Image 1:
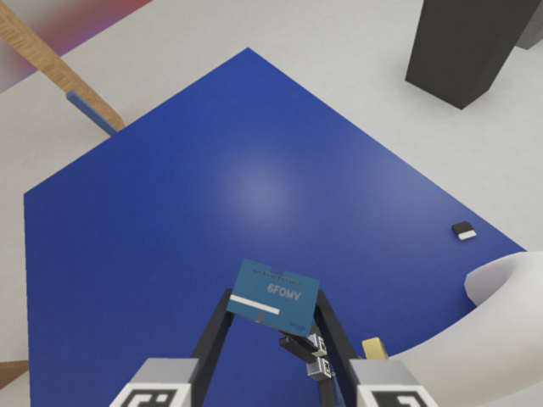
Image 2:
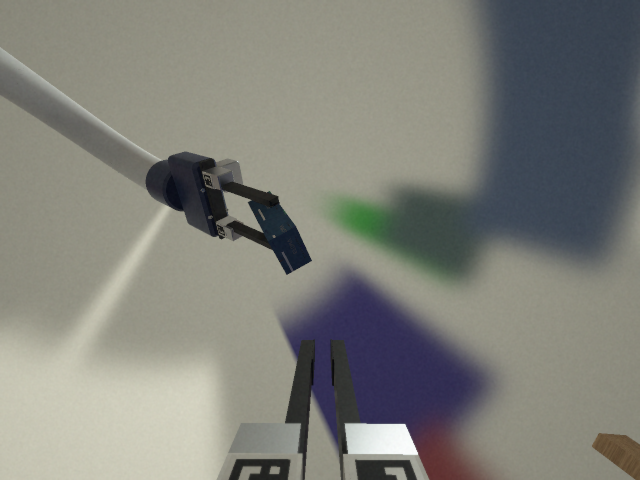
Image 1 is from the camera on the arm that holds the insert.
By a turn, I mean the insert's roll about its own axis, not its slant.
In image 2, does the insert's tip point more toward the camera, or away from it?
Toward
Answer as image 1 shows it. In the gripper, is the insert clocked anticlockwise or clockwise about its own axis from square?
Clockwise
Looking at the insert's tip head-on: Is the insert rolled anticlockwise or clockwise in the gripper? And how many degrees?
Anticlockwise, 16°
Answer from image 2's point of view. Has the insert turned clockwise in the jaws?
No
